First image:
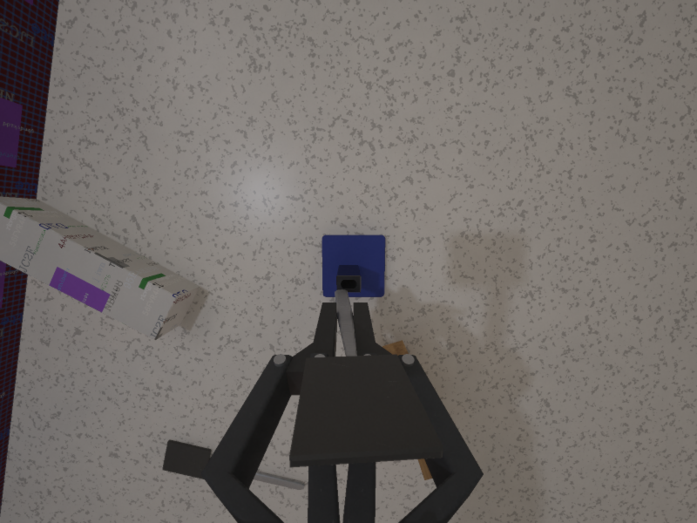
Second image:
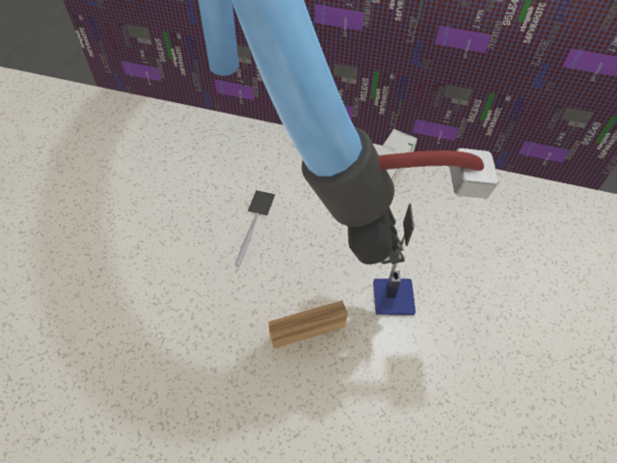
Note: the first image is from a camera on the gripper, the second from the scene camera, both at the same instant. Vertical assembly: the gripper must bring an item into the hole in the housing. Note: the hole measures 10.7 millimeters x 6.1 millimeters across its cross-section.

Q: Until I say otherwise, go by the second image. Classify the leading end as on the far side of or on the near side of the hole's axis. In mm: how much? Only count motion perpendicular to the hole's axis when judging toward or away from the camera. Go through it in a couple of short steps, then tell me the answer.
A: The second image: leading end at (392, 271), hole at (395, 275)
The first image: leading end at (341, 291), hole at (348, 284)
Let g be the gap along the axis, d the offset away from the second image's camera, and s the offset to the right in the second image
s ≈ -5.6 mm
In the second image it looks 4.1 mm out along the axis: 0.51 g + 0.86 d + 0.01 s = 4.1
In the first image it looks -5.1 mm across the axis (right is positive): -0.94 d + 0.33 s = -5.1
Solving: g = 2.3 mm, d = 3.5 mm
So: Far side, 3.5 mm
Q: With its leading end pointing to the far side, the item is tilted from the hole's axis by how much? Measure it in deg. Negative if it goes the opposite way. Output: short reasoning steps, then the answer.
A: Leading end at (392, 271)
50 mm back along its center line: (398, 252)
If it were straight, that would be at (398, 249)
The difference has a component of 2.2 px to the near side
At about 0.72 px/mm, that's 2.2 / 0.72 = 3.1 mm
Its tail end leans asin(3.1 / 50) = 4° that way, so its leading end points to the far side
So: 4
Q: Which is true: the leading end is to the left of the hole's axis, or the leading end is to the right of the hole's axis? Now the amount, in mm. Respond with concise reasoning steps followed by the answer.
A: Leading end at (392, 271), hole at (395, 275)
Gap along the axis ≈ 2.5 mm
Pushed straight in, it lands at (392, 272)
Its miss has a component of 4.6 px left
Scale that way ≈ 0.82 px/mm
Offset = 4.6 / 0.82 = 5.6 mm
So: Left, 5.6 mm
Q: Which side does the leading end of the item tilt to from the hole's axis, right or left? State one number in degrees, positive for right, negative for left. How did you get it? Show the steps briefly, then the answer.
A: Leading end at (392, 271)
50 mm back along its center line: (398, 252)
If it were straight, that would be at (398, 249)
The difference has a component of 0.9 px right
At about 0.87 px/mm, that's 0.9 / 0.87 = 1.0 mm
Its tail end leans asin(1.0 / 50) = 1° that way, so its leading end points left
So: -1
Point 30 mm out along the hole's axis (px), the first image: (348, 296)
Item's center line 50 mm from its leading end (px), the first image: (345, 316)
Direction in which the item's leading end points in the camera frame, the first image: [-0.07, -0.14, 0.99]
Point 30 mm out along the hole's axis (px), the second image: (399, 263)
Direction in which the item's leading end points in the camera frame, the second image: [-0.02, 0.50, 0.86]
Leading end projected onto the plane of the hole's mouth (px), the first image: (341, 290)
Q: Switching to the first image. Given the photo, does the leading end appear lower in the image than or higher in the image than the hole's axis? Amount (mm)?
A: Lower, 4.1 mm
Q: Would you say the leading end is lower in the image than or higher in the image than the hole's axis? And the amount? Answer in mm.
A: Lower, 4.1 mm
